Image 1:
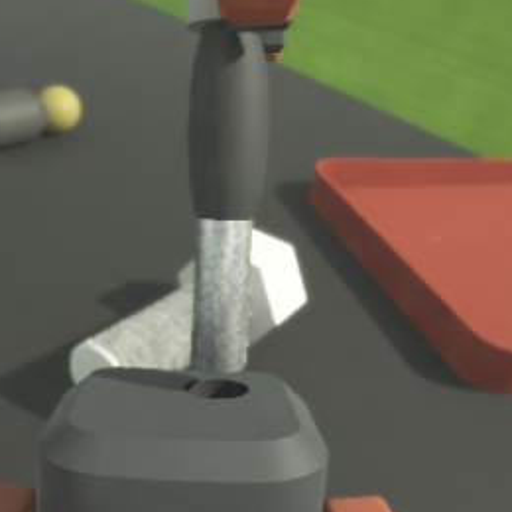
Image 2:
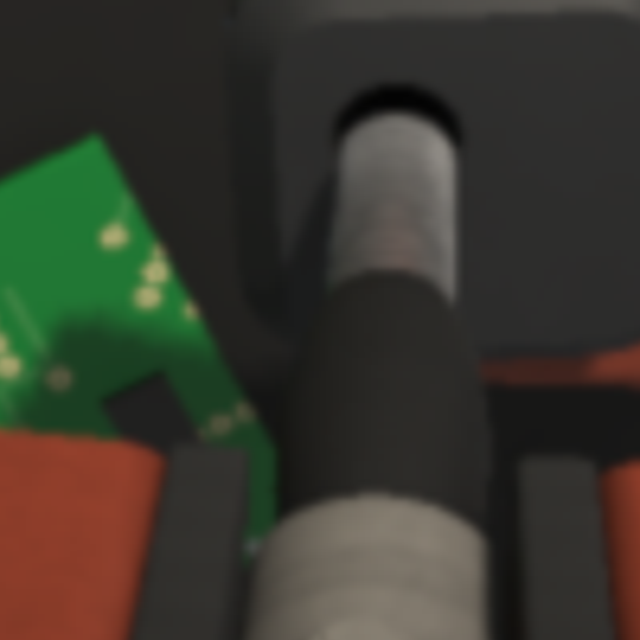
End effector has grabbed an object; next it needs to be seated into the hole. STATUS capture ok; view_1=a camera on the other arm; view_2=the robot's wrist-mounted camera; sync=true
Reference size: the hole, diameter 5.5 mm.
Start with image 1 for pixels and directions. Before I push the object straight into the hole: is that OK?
Yes. It's lined up and straight, so slide it straight in.
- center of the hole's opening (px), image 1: (216, 388)
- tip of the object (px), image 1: (217, 366)
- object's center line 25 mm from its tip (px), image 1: (229, 84)
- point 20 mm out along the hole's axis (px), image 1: (226, 166)
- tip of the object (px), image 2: (395, 161)
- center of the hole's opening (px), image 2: (396, 139)
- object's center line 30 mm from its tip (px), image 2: (374, 591)
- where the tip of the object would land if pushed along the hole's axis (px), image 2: (396, 139)
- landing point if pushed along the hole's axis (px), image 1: (216, 388)
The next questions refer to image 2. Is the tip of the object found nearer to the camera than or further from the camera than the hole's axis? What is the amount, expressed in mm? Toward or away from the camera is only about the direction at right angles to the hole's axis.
0.0 mm
